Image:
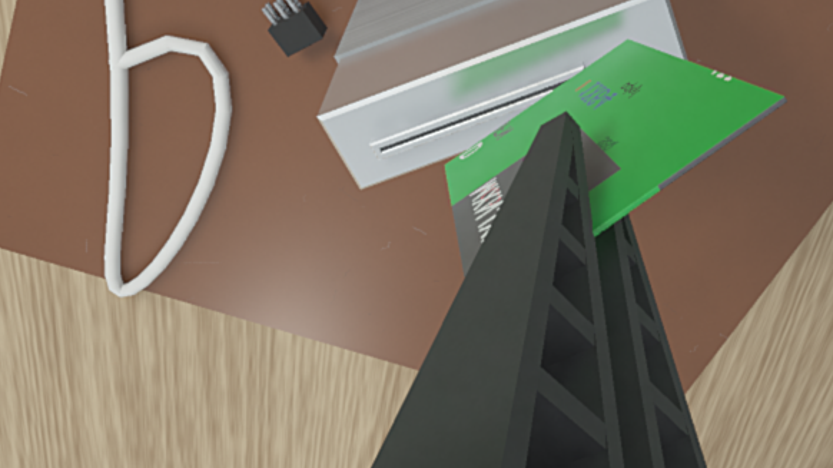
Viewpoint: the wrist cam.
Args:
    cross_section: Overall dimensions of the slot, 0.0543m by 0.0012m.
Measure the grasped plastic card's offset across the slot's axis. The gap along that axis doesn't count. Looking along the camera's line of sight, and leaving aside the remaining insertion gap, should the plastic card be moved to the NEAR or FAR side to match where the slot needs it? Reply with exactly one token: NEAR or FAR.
FAR
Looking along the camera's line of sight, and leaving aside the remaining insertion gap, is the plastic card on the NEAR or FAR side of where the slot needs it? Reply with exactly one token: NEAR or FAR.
NEAR
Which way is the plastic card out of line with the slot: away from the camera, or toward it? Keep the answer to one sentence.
It is out of line toward the camera.
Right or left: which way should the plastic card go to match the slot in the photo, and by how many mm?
Left, 15 mm
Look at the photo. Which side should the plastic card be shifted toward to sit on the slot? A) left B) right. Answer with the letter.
A
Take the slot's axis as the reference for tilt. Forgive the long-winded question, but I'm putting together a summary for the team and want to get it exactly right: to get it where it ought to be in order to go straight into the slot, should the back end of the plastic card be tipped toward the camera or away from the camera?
Away
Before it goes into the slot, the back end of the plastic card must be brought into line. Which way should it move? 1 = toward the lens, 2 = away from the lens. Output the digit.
2
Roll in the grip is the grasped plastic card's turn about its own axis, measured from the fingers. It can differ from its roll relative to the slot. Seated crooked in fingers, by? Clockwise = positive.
+6.5°
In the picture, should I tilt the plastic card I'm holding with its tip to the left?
No
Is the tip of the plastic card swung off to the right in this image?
No.
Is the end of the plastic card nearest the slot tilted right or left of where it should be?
left
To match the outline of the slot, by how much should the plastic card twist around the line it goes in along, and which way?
Clockwise, 11.1°.
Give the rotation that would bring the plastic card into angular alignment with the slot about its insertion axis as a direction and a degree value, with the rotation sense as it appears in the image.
clockwise 11.1 deg
